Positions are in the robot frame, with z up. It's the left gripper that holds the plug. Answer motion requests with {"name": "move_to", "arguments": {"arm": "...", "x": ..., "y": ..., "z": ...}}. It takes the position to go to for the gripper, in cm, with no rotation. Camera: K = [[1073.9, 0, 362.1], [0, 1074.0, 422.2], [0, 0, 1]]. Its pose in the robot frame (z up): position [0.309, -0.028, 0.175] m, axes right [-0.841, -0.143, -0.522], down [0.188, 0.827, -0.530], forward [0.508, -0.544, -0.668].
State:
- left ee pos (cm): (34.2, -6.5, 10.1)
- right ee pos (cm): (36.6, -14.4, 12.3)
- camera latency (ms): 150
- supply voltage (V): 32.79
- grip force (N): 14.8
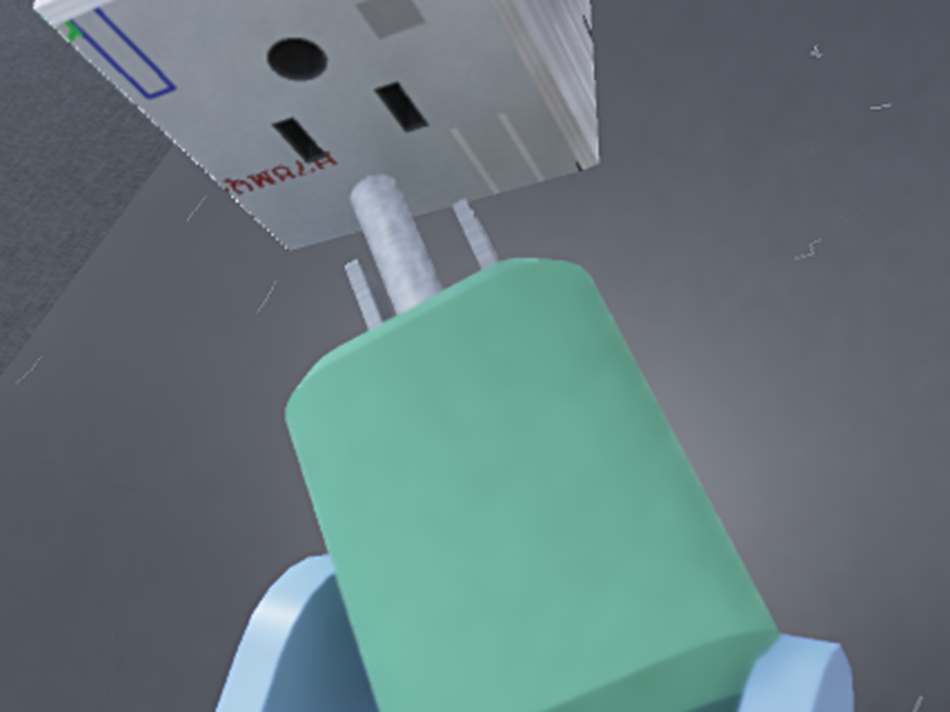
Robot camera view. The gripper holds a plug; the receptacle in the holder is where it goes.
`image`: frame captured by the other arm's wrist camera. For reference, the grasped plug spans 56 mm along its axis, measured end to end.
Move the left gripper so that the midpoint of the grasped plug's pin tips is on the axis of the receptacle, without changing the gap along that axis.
{"name": "move_to", "arguments": {"arm": "left", "x": 34.8, "y": -6.4, "z": 10.6}}
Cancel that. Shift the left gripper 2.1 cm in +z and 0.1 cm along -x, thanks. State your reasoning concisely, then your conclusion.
Now at (34.2, -6.5, 10.1)
Move by (-0.1, 0.0, 2.1)
x: 34.2 - 0.1 = 34.1
y: -6.5 + 0.0 = -6.5
z: 10.1 + 2.1 = 12.2
Answer: {"name": "move_to", "arguments": {"arm": "left", "x": 34.1, "y": -6.5, "z": 12.2}}
